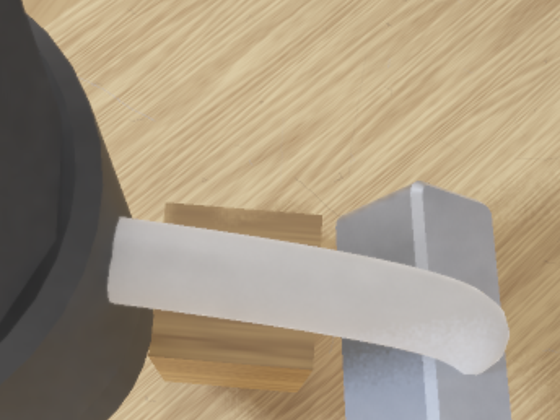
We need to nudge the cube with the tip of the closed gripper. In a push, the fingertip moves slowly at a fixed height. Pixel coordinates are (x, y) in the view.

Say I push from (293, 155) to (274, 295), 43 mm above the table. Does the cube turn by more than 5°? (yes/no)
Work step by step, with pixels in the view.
In the view, it goes mostly down.
The center of mass is at (236, 305). Projected to the push's height, it's at (237, 295).
The push's line passes right of the center of mass.
Pushing down, right of the center of mass, turns it clockwise.
Answer: yes
